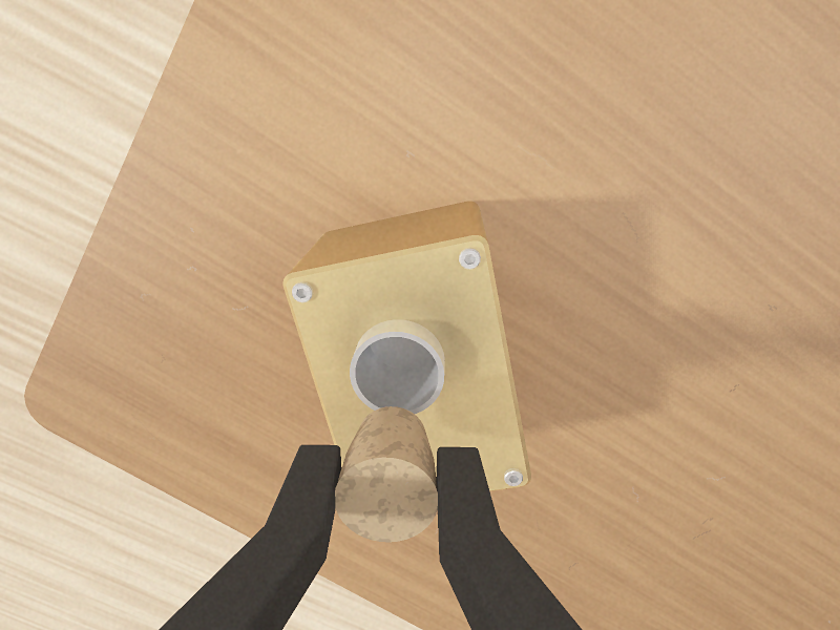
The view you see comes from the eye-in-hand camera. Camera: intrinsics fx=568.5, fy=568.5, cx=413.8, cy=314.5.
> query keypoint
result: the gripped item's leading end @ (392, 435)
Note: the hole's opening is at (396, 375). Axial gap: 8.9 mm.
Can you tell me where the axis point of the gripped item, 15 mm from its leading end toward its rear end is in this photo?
(389, 470)
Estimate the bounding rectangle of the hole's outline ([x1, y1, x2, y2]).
[355, 337, 438, 411]
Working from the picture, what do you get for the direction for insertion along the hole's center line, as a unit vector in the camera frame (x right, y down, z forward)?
[0.06, -0.36, 0.93]
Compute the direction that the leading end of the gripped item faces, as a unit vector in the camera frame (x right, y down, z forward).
[0.02, -0.37, 0.93]
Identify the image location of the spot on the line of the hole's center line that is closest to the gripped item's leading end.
(393, 391)
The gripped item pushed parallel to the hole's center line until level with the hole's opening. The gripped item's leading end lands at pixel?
(395, 417)
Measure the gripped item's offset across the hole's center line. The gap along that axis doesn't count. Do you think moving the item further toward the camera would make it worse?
No
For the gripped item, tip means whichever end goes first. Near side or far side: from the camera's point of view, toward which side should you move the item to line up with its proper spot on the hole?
Near side
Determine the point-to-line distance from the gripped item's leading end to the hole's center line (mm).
13.4
